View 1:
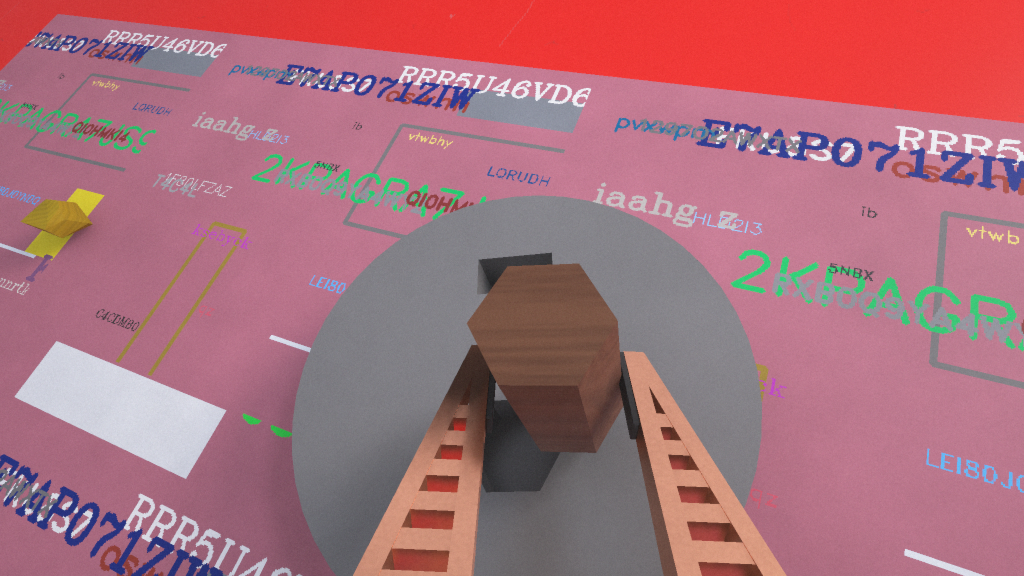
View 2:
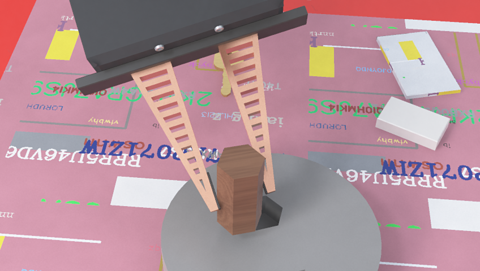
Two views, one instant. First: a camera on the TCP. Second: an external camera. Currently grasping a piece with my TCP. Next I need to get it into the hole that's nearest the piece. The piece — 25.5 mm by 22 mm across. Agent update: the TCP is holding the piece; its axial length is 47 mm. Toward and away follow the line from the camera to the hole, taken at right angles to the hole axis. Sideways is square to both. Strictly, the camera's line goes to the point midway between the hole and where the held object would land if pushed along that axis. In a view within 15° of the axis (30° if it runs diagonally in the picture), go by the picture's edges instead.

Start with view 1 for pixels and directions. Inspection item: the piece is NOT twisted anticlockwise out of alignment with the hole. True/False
True
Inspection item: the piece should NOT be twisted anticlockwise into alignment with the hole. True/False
False
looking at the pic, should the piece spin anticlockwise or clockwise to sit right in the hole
anticlockwise
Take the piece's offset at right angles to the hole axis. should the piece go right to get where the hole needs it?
no
